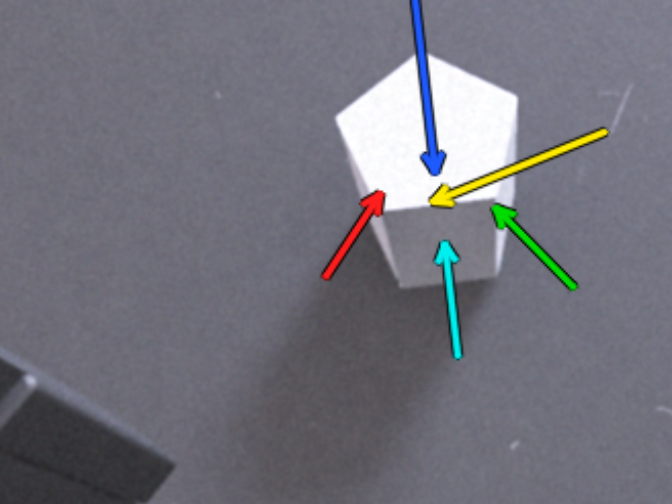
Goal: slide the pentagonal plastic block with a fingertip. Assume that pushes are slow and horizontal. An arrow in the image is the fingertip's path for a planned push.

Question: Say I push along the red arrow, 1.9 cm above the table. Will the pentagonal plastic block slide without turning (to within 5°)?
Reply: No.
